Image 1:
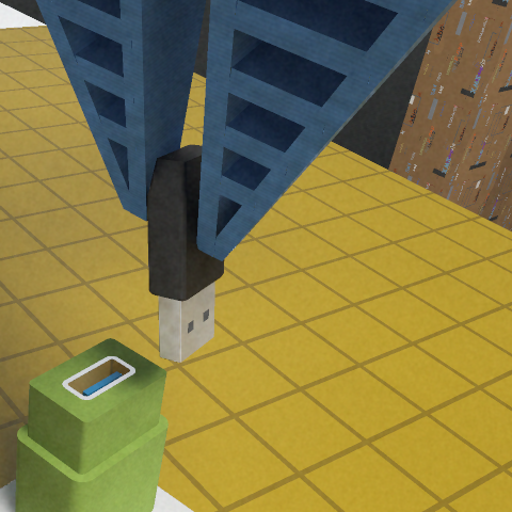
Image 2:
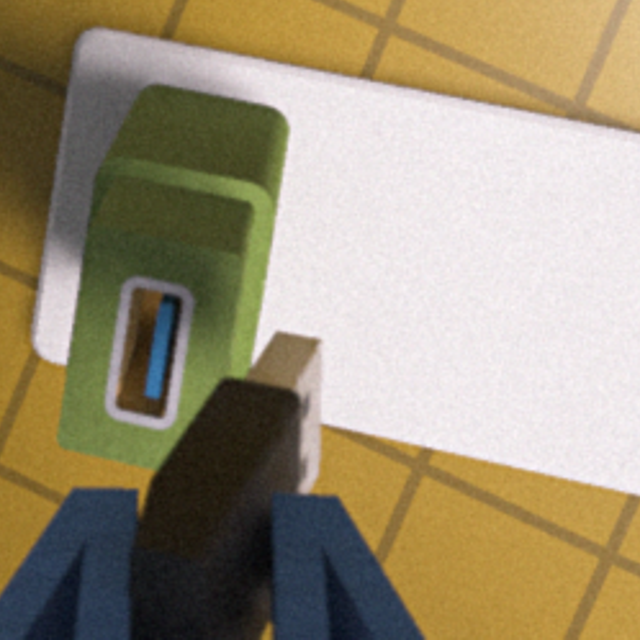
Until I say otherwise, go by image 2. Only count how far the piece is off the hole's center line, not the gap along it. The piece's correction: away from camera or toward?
Away from the camera.

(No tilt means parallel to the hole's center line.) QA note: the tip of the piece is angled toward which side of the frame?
Right

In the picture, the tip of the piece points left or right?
right

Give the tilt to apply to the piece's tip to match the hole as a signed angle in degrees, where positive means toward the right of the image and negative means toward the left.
-11.8°

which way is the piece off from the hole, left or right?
right

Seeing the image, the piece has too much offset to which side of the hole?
The right

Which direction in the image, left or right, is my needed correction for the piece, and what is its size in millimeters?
Left, 14.5 mm

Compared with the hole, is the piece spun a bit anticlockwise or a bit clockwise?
anticlockwise

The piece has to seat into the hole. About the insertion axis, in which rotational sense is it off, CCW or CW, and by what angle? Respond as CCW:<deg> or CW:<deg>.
CCW:7.5
